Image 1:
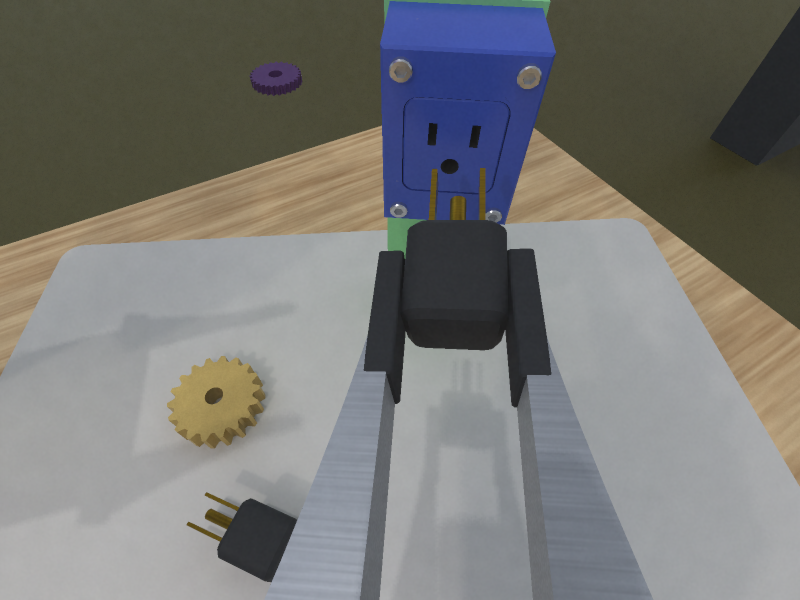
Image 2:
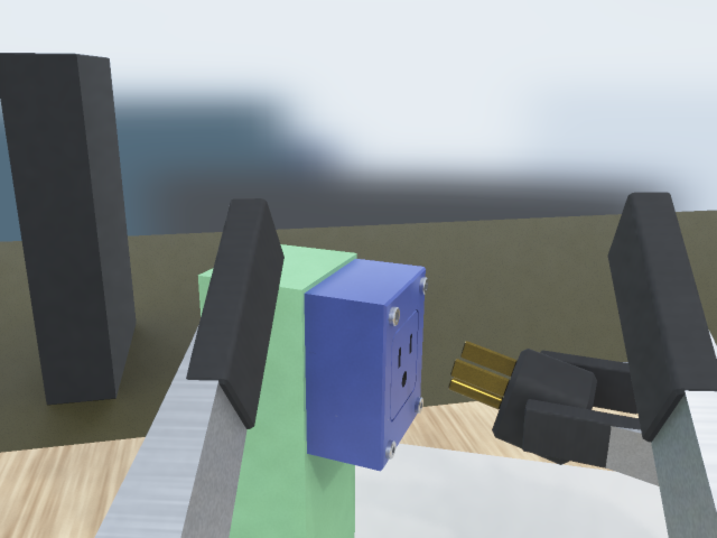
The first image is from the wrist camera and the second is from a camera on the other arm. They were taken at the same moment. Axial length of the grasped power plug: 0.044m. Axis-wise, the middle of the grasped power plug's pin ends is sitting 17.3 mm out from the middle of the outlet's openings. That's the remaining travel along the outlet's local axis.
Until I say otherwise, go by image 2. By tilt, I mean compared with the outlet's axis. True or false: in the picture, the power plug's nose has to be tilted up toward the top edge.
False

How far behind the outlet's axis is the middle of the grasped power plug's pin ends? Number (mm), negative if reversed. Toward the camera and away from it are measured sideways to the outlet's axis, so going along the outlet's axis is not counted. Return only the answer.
1.6

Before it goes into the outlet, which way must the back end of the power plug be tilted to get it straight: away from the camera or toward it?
The back end must be tilted 6° toward the camera.

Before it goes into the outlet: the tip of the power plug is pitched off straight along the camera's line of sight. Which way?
Toward the lens

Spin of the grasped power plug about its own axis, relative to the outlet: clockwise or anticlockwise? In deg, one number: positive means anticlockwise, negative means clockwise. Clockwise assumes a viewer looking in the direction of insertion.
7

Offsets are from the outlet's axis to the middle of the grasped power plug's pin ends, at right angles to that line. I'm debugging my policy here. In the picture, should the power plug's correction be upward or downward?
Downward
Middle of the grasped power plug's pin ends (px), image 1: (458, 186)
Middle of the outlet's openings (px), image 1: (451, 150)
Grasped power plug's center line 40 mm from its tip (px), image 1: (454, 318)
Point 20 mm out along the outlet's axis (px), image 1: (451, 193)
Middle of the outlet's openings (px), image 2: (404, 364)
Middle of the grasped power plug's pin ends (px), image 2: (454, 369)
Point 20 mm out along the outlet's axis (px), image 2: (460, 373)
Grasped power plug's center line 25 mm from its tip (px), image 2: (524, 397)
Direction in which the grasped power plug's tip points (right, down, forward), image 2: [-0.90, -0.33, 0.28]
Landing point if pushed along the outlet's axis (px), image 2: (406, 361)
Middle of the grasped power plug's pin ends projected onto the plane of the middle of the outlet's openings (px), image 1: (458, 150)

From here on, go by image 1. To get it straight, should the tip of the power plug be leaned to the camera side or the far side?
Lean it 13° to the far side.

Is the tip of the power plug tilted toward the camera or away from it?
toward
